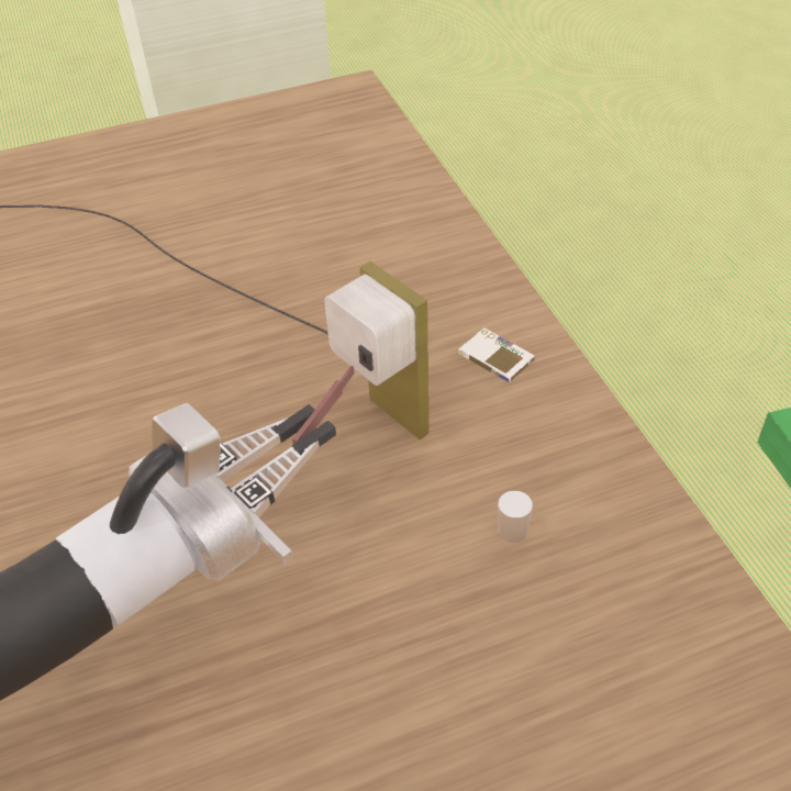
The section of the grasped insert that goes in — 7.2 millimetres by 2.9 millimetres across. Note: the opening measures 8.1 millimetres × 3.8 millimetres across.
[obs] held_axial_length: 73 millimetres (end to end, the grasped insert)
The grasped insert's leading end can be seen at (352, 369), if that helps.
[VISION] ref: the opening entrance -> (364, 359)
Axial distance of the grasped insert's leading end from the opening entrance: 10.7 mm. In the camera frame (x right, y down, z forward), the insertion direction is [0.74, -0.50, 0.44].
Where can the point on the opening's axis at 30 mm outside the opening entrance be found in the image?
(329, 381)
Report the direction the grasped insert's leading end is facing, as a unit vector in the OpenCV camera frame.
[0.46, -0.67, 0.58]
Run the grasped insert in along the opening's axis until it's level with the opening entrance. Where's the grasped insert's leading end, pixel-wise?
(364, 361)
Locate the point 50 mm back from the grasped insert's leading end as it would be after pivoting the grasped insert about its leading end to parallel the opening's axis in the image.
(293, 407)
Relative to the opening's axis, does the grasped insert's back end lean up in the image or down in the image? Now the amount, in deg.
Down, 17°
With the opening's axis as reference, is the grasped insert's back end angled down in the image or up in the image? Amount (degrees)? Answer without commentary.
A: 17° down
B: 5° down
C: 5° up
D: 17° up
A
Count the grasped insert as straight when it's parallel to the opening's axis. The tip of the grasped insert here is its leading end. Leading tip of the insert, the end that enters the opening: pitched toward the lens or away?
Away
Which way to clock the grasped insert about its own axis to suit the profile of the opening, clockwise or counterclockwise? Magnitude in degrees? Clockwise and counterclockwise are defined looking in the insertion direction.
Unclear from this view: probably between 40° clockwise and 7° counterclockwise. I'd look again from closer, or from another side.
